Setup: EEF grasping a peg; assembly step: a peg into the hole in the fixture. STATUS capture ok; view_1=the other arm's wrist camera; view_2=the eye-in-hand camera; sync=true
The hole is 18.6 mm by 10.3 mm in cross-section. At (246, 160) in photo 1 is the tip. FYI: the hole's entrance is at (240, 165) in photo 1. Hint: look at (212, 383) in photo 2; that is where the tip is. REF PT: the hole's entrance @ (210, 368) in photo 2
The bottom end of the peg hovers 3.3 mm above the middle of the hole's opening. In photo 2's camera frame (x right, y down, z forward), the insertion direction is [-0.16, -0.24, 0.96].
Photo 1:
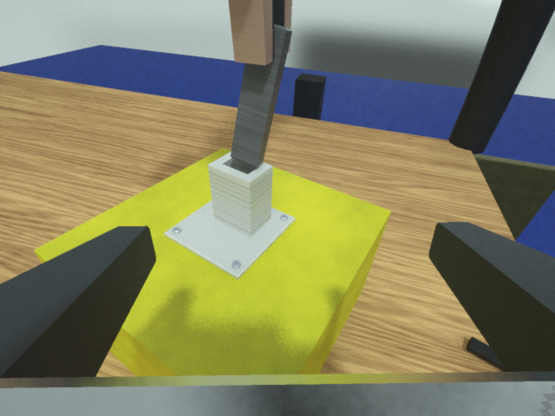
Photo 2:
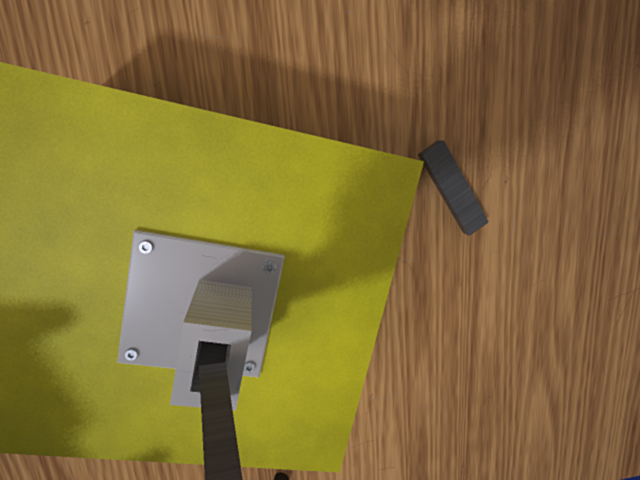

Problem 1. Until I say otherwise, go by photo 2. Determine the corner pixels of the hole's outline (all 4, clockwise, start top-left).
(198, 340), (231, 344), (221, 394), (189, 391)
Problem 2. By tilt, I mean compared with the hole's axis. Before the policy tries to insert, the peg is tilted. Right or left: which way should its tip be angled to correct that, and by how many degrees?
Right, 9.8 degrees
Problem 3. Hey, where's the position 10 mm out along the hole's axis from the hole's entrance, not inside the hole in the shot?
(207, 386)
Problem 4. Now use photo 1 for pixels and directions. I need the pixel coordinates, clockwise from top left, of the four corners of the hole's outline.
(221, 163), (233, 156), (259, 166), (247, 174)
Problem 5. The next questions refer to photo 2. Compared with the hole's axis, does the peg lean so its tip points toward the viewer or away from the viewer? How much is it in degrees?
Toward, 6.5 deg
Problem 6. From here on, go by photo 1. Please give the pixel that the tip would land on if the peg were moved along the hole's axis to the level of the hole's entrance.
(246, 165)
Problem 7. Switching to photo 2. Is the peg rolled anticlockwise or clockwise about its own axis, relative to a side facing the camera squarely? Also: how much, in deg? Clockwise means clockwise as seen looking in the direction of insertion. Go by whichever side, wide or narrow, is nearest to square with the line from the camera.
Clockwise, 2.5 deg
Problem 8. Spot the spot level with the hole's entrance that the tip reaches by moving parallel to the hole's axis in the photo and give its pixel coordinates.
(213, 377)
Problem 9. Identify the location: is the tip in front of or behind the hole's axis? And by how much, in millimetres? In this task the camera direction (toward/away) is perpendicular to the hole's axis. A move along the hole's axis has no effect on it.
Behind, 3.2 mm
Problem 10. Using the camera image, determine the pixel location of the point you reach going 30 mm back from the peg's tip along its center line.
(220, 463)
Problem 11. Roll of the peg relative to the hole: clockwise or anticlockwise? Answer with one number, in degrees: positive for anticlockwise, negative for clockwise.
10.5
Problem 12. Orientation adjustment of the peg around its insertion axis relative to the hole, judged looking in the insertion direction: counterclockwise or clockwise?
clockwise
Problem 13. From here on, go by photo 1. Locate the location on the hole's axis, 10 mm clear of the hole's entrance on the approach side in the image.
(239, 149)
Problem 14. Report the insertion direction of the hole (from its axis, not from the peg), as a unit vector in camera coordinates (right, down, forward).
[-0.04, 0.78, 0.62]
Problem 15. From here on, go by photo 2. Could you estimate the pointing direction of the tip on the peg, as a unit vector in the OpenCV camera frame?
[-0.30, -0.37, 0.88]
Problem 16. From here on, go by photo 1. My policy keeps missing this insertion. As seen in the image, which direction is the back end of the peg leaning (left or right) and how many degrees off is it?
Right, 11.2 degrees
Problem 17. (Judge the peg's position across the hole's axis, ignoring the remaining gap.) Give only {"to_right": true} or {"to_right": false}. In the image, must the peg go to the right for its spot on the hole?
{"to_right": false}
